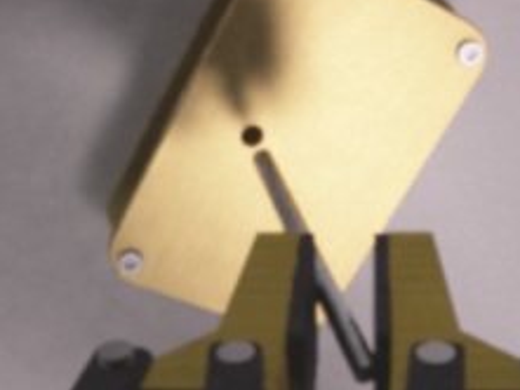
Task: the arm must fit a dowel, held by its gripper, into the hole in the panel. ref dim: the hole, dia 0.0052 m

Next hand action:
Swing the dowel's back end 3° left and 11° towards the camera, pivoting on its tip. Then guide it straight in.
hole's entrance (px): (252, 136)
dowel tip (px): (261, 157)
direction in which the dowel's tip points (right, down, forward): [-0.35, -0.62, 0.70]
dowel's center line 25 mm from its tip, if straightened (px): (284, 219)
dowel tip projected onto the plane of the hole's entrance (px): (254, 135)
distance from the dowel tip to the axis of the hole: 0 mm
